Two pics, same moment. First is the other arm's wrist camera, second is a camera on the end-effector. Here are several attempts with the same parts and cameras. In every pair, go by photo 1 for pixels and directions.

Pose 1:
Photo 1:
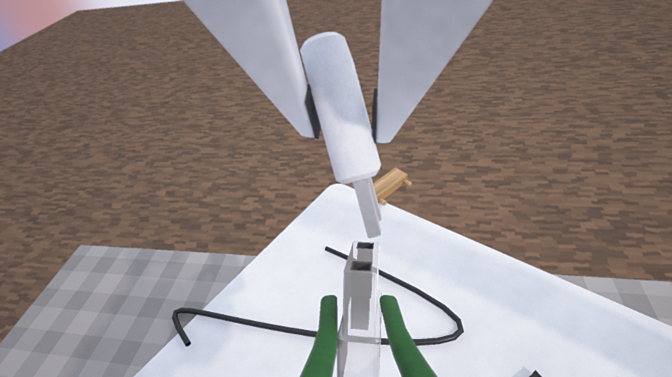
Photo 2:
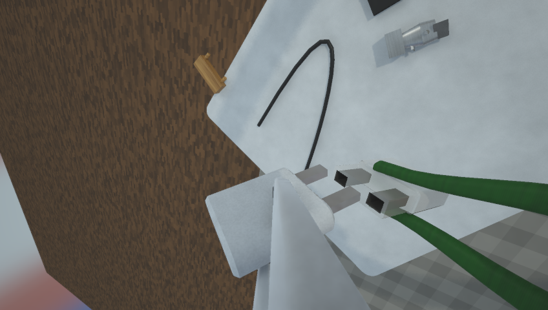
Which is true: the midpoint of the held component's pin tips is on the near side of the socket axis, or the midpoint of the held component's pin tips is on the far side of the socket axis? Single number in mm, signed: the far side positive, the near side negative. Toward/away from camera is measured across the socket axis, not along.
+4.4

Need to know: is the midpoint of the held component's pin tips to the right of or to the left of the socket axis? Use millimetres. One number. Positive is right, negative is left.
+3.8

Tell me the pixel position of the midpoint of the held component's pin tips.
(375, 227)

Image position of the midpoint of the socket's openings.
(363, 254)

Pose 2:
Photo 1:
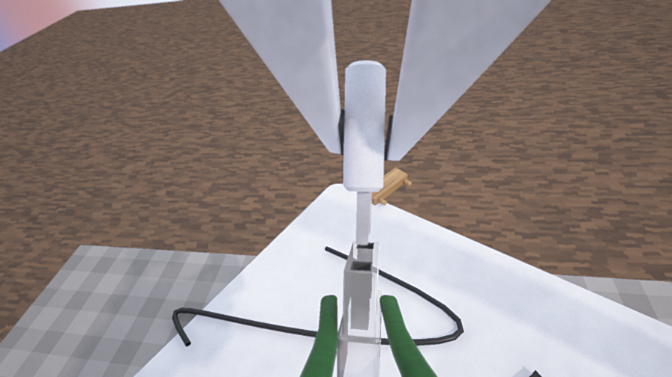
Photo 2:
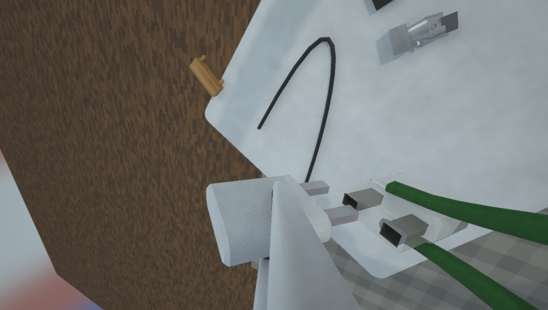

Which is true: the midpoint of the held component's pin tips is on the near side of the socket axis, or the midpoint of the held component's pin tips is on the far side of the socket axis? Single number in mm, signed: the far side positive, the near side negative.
+16.5

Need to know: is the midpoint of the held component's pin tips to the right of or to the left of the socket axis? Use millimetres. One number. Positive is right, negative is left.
0.0

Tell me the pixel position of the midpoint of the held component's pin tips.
(364, 237)

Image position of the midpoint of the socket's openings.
(363, 254)

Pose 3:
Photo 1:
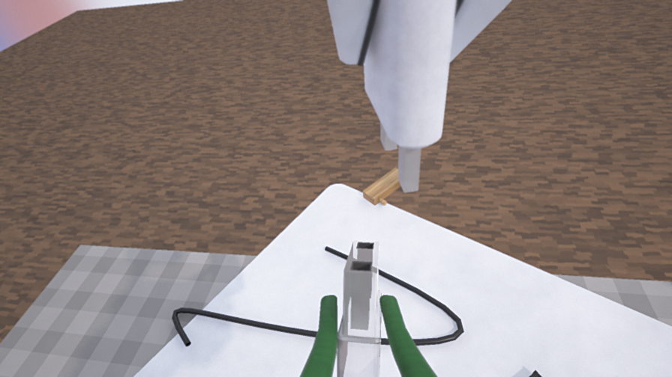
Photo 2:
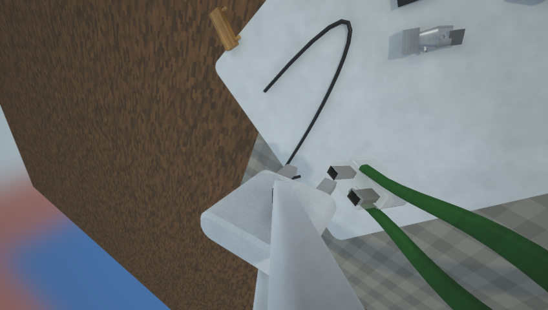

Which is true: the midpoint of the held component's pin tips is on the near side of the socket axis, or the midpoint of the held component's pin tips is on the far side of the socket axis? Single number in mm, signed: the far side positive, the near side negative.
-0.6

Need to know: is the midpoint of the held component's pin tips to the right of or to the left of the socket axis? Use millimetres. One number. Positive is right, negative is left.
+9.8

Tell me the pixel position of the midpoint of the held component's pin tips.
(397, 164)

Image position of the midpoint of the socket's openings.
(363, 254)

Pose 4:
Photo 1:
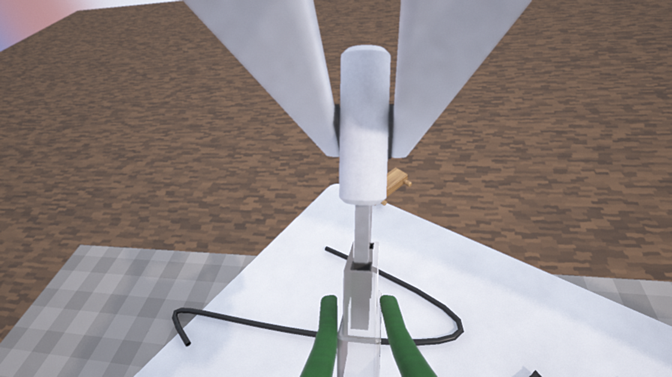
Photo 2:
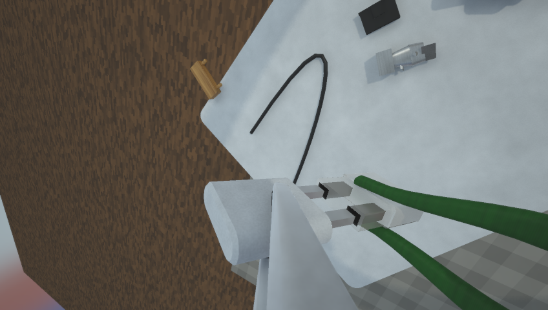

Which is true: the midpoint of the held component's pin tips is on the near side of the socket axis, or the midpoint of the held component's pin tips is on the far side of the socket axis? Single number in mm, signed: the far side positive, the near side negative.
0.0

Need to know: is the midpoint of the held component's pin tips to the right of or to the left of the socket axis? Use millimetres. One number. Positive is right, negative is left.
0.0

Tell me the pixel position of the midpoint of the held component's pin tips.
(363, 249)

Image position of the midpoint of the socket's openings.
(363, 254)
